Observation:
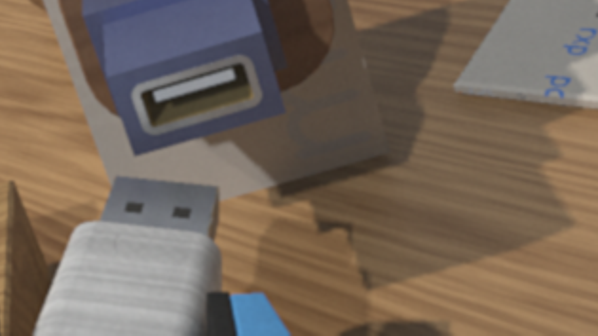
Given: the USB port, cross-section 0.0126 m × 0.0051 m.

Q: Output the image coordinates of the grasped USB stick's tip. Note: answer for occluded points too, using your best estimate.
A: (167, 196)
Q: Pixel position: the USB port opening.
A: (196, 95)
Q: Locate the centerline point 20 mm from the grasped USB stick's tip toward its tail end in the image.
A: (132, 317)
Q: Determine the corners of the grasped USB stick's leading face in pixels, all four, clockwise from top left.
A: (115, 174), (219, 185), (219, 218), (116, 207)
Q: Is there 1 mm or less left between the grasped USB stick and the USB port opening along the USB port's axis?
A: no
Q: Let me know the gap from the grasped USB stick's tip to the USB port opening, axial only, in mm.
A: 6.6 mm
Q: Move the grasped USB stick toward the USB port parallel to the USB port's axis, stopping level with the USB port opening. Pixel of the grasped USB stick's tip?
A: (163, 163)
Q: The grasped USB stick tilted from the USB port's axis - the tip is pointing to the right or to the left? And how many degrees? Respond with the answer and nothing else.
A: right, 15°
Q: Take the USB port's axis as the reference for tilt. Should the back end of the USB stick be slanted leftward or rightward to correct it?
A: It should be slanted rightward.
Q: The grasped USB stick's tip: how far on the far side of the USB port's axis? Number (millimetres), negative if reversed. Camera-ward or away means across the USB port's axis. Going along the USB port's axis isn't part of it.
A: 8.4
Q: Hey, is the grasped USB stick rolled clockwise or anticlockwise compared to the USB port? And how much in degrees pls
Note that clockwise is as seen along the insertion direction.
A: clockwise, 15°
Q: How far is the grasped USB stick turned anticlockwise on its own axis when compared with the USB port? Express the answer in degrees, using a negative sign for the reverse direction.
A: -15
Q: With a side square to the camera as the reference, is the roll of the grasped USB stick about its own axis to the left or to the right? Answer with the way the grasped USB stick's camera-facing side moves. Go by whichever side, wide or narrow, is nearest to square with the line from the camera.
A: left
